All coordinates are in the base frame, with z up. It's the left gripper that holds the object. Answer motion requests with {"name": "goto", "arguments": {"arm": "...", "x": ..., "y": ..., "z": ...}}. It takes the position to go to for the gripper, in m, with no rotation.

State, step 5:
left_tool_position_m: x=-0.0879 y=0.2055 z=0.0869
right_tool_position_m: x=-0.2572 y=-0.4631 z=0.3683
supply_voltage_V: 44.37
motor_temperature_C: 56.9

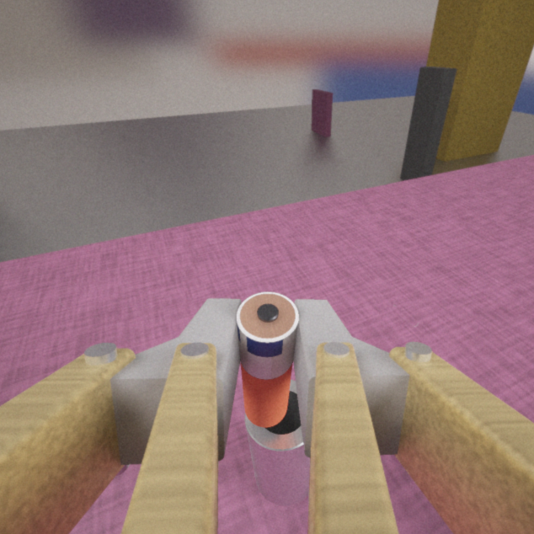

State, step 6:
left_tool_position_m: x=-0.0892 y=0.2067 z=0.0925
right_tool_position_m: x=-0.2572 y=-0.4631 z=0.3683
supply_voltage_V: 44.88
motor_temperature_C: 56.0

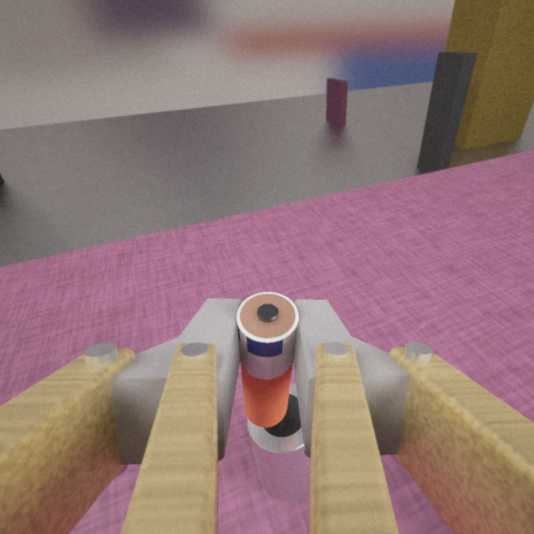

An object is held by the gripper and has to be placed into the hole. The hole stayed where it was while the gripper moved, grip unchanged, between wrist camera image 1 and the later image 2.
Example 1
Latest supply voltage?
44.88 V
